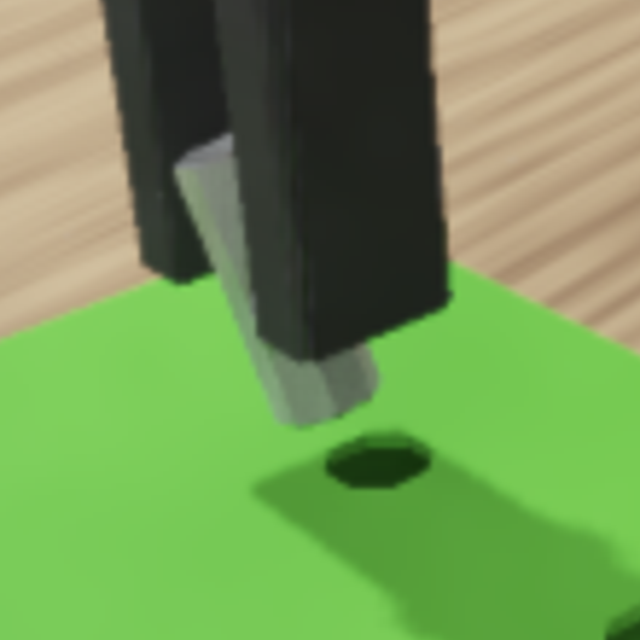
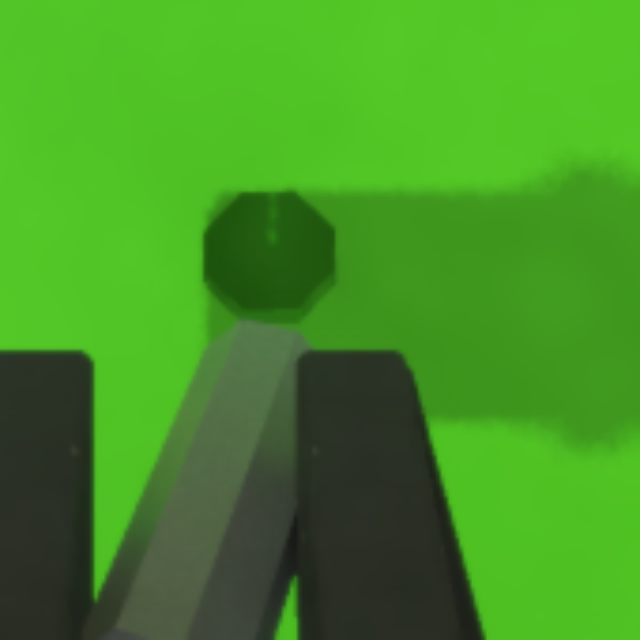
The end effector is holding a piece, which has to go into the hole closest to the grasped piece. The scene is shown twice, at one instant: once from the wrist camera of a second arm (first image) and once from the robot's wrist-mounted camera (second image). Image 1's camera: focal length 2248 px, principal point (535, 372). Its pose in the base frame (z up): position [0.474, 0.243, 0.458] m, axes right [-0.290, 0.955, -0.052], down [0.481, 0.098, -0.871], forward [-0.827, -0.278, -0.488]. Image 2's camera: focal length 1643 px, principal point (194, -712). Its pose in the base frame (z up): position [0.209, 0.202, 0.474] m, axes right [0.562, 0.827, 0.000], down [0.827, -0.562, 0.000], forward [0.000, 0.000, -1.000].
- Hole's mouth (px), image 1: (378, 459)
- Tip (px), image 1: (331, 406)
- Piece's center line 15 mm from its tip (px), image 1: (280, 276)
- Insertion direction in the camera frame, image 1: [0.05, 0.87, 0.49]
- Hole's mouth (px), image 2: (269, 257)
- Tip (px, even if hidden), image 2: (273, 384)
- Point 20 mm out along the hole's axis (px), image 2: (282, 416)
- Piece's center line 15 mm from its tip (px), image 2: (217, 535)
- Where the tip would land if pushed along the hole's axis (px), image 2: (268, 316)
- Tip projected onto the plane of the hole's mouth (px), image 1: (339, 476)
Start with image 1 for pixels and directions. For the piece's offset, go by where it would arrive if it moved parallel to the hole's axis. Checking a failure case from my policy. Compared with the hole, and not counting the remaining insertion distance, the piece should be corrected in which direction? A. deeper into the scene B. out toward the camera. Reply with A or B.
A
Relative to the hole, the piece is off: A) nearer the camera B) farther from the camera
A
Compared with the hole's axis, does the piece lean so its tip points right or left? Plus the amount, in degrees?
15 degrees right
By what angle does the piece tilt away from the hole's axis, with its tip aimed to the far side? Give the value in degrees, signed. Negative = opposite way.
-13
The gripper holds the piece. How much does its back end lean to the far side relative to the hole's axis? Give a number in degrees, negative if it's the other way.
13
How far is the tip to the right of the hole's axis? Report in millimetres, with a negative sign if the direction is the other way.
-4.4
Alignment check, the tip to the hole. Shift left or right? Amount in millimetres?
4.4 mm right
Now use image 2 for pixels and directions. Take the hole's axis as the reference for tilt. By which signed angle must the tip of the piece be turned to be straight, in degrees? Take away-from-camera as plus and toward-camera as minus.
+5°
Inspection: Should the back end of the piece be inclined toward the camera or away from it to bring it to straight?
The back end should be inclined 5° toward the camera.
